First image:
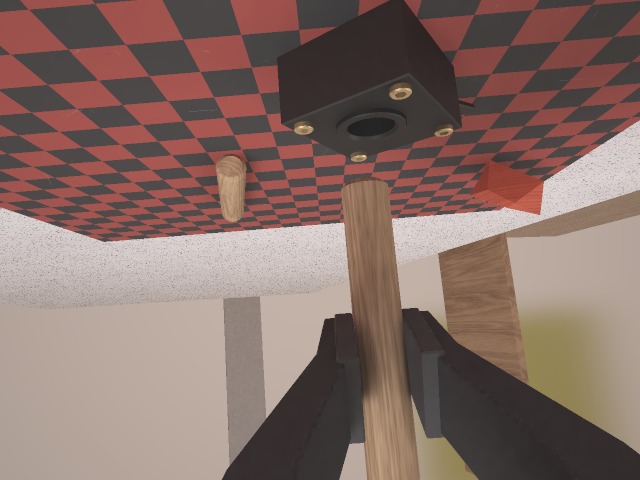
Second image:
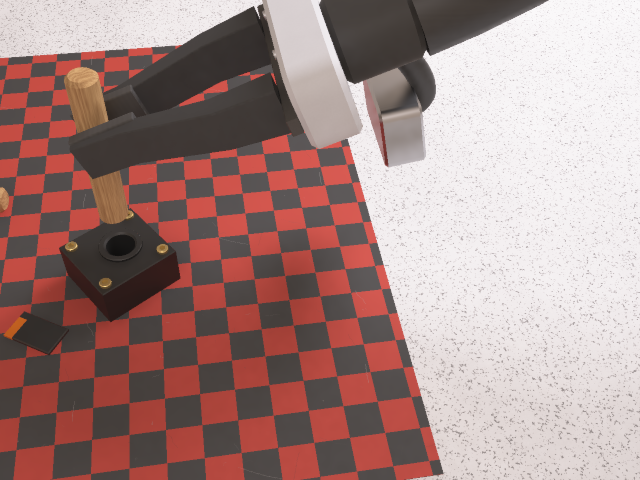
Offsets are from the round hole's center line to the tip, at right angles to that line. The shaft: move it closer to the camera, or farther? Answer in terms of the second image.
Closer
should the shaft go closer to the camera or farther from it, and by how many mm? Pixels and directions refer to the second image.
closer to the camera, 4.3 mm
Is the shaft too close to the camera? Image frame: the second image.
No.
